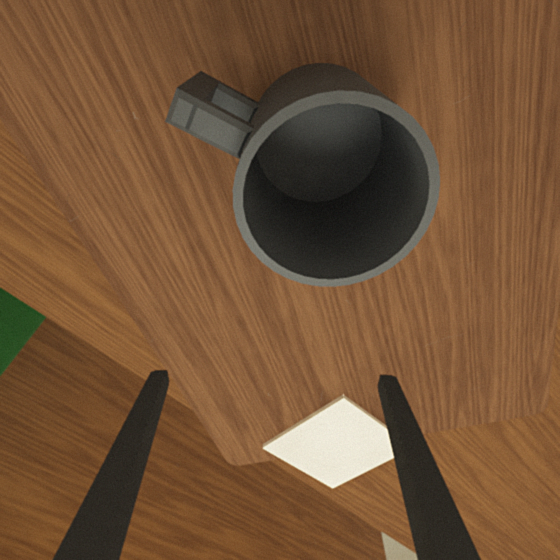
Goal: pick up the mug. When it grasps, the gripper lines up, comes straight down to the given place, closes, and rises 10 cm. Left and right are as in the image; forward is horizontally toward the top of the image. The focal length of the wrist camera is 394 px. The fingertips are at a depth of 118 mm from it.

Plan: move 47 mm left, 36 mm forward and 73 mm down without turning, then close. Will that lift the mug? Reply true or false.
false

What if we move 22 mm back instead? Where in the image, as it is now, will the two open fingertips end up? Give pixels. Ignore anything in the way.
(178, 421) and (369, 425)

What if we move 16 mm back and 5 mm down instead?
(179, 398) and (368, 402)

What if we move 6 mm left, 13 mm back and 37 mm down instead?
(181, 327) and (339, 331)

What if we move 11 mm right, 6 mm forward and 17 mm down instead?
(210, 324) and (403, 329)

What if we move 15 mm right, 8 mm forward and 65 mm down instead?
(237, 246) and (385, 250)

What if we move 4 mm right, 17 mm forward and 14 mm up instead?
(161, 369) and (417, 374)

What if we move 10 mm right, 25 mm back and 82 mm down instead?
(234, 288) and (358, 291)

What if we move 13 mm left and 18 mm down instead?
(143, 334) and (330, 338)
